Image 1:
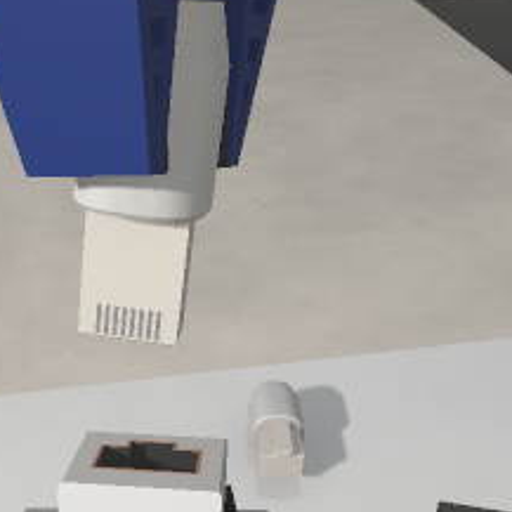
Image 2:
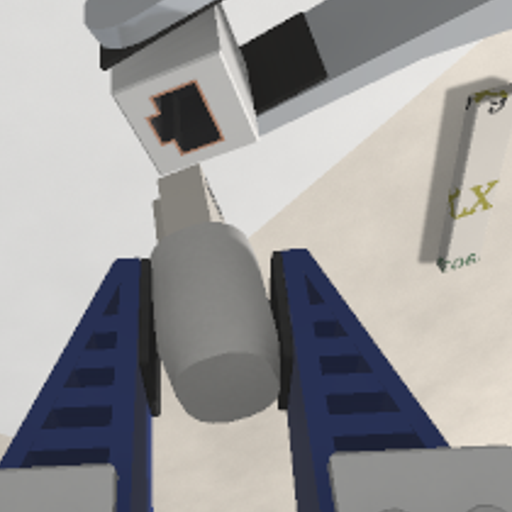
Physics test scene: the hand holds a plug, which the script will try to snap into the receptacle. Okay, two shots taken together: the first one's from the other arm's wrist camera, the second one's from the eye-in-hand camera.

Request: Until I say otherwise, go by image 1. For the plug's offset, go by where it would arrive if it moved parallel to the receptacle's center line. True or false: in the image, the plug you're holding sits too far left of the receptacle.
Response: True

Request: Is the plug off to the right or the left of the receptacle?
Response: It's off to the left.

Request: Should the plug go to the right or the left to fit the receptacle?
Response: It should go to the right.

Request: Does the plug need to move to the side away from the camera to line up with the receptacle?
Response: No

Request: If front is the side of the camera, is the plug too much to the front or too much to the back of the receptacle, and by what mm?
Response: Too much to the back, 2 mm.

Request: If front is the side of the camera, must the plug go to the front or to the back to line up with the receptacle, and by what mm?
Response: To the front, 2 mm.

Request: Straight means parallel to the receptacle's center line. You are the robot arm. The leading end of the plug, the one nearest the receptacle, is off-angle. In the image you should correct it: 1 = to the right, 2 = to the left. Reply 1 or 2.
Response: 1

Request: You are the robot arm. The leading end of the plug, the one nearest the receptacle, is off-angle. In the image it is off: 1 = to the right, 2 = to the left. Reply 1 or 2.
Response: 2

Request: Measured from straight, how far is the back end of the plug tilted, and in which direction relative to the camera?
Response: 6°, toward the camera
